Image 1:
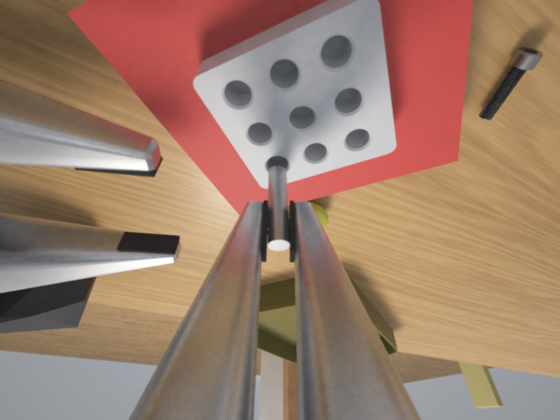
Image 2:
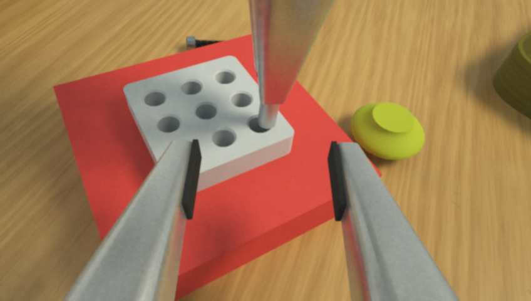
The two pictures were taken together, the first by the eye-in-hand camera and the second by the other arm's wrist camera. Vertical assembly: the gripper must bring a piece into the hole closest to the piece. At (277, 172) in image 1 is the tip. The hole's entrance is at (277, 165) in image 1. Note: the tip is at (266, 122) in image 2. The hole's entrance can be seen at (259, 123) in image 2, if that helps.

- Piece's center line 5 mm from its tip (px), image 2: (268, 113)

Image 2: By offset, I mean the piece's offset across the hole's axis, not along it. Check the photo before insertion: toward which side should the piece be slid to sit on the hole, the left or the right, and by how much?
The left, 3 mm
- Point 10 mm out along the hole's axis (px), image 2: (260, 106)

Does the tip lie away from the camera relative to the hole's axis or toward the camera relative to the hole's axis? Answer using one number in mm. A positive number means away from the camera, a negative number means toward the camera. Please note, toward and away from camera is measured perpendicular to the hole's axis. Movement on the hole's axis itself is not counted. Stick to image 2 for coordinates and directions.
1
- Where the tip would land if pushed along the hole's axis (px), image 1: (277, 170)
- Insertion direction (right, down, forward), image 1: [0.01, -0.77, 0.64]
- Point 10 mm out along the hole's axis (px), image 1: (277, 182)
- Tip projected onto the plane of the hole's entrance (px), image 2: (266, 123)
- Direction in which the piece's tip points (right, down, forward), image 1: [-0.02, -0.80, 0.59]

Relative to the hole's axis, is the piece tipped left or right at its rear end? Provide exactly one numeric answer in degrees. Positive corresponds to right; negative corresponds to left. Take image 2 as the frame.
3
